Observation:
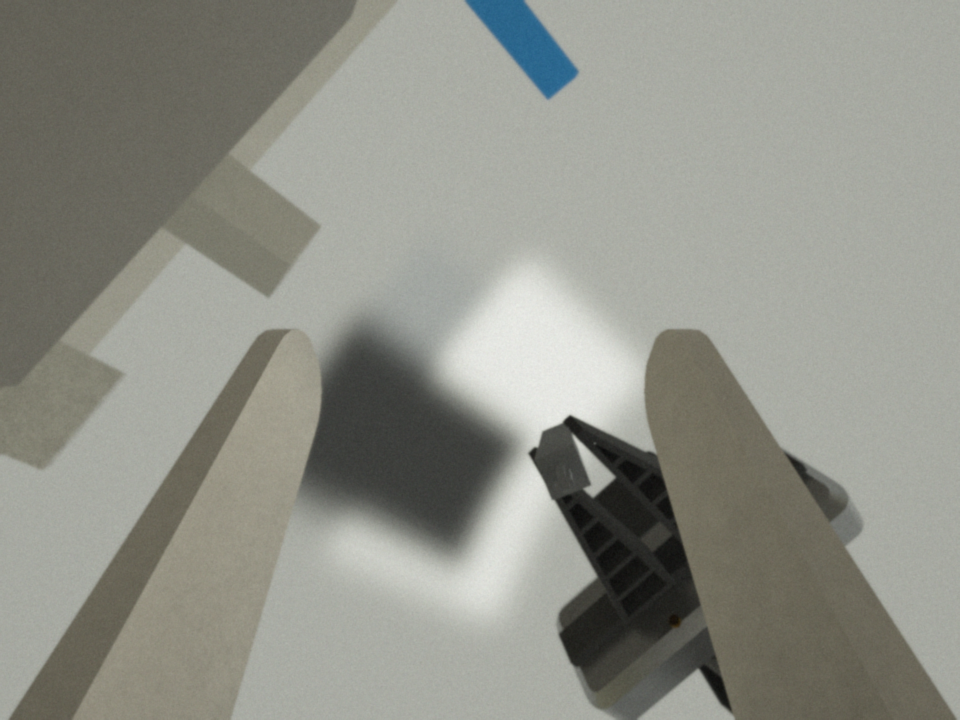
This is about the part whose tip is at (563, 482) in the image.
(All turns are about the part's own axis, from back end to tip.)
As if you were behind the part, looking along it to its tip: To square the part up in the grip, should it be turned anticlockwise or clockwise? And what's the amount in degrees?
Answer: 20° clockwise
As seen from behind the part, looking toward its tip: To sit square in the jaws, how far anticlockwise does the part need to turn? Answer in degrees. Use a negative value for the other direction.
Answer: -20
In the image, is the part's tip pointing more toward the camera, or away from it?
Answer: Toward
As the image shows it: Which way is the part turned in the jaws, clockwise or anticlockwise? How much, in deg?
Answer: 20° clockwise
